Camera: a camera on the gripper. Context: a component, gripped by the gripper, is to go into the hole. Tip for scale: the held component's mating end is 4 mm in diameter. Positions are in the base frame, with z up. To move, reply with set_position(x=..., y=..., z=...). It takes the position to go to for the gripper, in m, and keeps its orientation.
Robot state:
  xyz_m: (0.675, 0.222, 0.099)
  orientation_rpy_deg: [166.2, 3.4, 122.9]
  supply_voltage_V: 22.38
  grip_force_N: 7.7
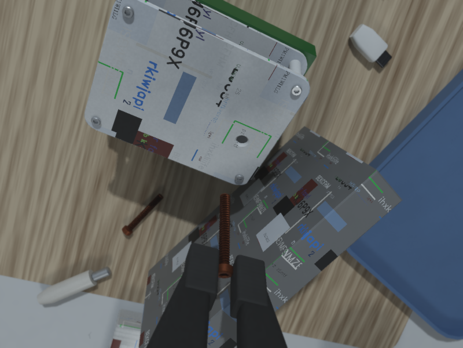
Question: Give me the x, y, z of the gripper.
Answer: (0.675, 0.222, 0.099)
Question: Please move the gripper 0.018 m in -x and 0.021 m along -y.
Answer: set_position(x=0.657, y=0.201, z=0.099)
